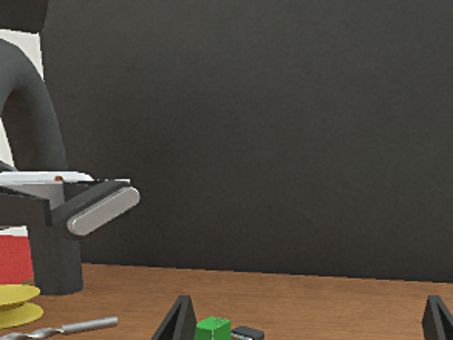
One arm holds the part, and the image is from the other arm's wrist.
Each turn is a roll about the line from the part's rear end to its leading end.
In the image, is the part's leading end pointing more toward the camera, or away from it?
toward
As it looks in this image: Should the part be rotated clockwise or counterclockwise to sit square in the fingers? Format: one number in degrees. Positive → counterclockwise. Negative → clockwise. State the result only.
-25
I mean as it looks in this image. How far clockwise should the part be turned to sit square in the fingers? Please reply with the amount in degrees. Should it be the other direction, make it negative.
+25
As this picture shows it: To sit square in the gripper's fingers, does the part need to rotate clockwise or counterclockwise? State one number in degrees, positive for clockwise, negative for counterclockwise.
+25
